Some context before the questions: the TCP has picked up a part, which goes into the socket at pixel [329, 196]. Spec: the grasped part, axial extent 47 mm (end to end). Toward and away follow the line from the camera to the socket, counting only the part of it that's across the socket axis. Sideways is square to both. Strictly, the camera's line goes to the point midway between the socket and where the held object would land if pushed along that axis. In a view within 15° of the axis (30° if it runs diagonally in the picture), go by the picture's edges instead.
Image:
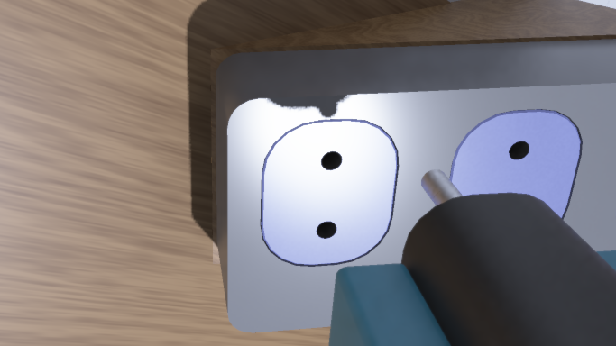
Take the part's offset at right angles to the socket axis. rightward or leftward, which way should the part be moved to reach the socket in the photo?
leftward
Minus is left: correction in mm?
-13.9 mm
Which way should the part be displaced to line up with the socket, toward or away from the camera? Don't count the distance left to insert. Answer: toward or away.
away
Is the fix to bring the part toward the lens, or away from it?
Away from the lens, 9.4 mm.
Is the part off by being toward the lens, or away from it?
Toward the lens, 9.4 mm.
